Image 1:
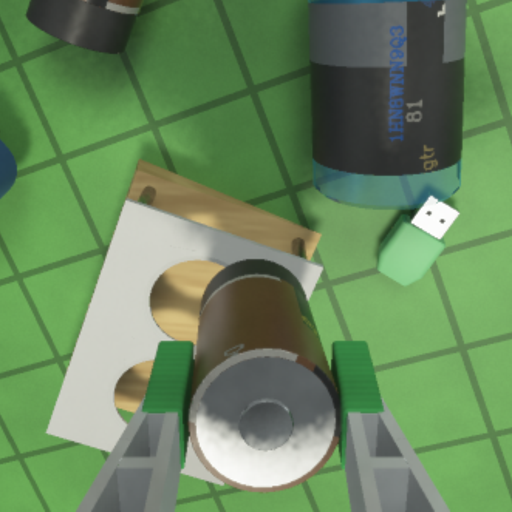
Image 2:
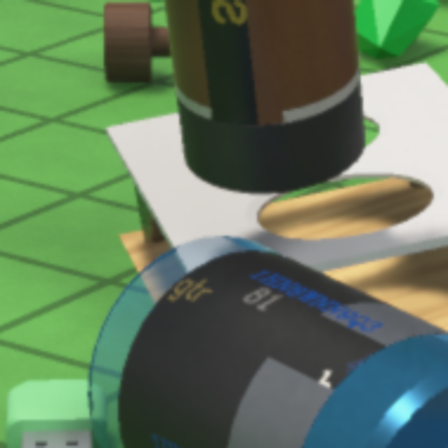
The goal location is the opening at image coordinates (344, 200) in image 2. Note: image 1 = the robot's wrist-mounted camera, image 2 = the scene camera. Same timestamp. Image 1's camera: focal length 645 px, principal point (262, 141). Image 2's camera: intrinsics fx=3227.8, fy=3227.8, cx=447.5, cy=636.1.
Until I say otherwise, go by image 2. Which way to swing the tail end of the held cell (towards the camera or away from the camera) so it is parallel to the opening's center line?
Away
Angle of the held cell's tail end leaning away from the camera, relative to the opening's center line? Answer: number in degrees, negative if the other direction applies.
-10.3
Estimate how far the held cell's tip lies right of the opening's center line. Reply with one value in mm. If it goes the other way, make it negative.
-11
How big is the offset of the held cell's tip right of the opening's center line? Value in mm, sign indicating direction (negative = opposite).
-11
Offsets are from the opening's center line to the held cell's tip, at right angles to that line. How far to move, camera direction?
18 mm away from the camera.
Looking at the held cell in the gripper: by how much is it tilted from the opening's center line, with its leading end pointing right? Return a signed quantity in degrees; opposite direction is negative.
-2.5
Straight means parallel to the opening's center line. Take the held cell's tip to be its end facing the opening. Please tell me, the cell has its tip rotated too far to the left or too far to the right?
Too far to the left.
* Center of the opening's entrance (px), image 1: (198, 305)
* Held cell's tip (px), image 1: (254, 310)
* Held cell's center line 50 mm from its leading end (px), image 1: (263, 395)
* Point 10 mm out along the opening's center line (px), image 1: (195, 322)
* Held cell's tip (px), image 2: (275, 148)
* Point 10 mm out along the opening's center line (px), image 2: (337, 150)
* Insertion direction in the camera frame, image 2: [0.12, 0.87, 0.47]
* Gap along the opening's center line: 18 mm
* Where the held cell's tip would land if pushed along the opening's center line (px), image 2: (289, 244)
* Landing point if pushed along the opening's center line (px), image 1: (254, 279)
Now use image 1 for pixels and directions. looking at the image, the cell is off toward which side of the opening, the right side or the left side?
the right side
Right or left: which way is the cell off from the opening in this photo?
It's off to the right.
